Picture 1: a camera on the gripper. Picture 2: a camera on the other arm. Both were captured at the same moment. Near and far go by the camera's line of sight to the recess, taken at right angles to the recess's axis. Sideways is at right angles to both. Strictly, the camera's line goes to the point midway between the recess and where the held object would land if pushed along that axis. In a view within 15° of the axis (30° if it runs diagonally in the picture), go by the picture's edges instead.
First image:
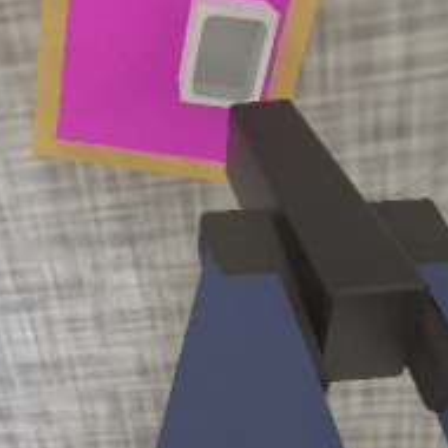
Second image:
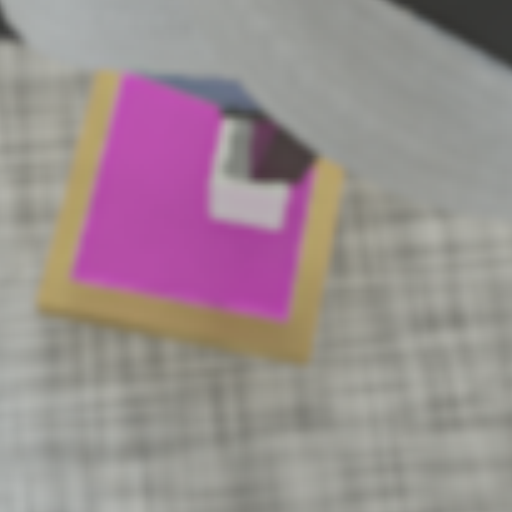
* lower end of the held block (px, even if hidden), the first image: [257, 138]
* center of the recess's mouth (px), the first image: [228, 59]
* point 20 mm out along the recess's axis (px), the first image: [241, 90]
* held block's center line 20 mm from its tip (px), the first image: [296, 208]
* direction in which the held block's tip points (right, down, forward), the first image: [-0.04, -0.52, 0.85]
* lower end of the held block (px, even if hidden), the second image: [276, 149]
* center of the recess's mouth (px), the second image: [256, 148]
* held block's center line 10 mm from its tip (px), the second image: [286, 132]
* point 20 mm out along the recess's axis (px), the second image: [260, 102]
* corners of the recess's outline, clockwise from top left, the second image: [234, 110], [291, 120], [278, 188], [220, 177]
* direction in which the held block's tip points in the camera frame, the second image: [-0.14, 0.27, 0.95]
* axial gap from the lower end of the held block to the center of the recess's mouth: 17.9 mm
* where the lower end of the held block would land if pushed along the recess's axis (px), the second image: [271, 189]
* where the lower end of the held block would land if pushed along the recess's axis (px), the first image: [243, 104]

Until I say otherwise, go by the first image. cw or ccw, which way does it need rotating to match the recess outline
cw

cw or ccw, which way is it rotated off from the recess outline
ccw

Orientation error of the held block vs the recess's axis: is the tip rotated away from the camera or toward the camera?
toward

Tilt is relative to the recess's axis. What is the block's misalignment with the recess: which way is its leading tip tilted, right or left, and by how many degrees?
Left, 4 degrees

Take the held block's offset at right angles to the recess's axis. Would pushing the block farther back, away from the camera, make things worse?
Yes

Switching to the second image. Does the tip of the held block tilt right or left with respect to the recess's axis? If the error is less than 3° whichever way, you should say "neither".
left

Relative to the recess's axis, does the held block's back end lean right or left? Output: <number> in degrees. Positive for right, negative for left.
8
